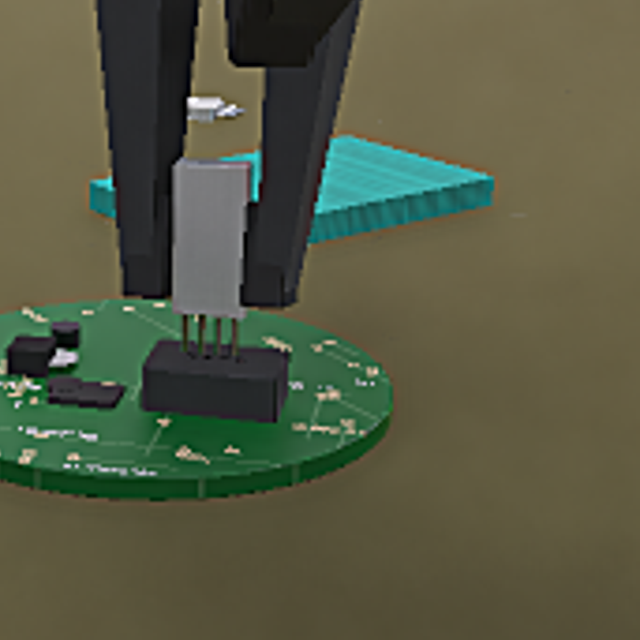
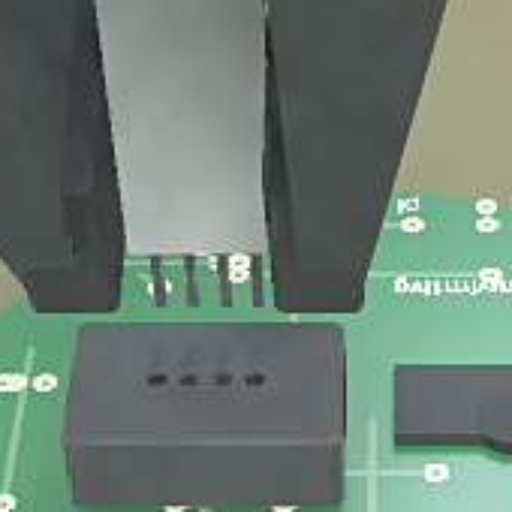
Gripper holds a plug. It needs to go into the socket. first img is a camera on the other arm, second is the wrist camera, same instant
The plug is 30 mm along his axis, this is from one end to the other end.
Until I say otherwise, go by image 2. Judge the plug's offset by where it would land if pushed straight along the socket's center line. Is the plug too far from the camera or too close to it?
Too far from the camera, by 5.4 mm.
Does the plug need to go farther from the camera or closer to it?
Closer to the camera, by 5.4 mm.
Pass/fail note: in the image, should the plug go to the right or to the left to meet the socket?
To the left
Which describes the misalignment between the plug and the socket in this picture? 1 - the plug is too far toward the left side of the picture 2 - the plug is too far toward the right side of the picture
2
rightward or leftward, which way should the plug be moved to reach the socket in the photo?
leftward
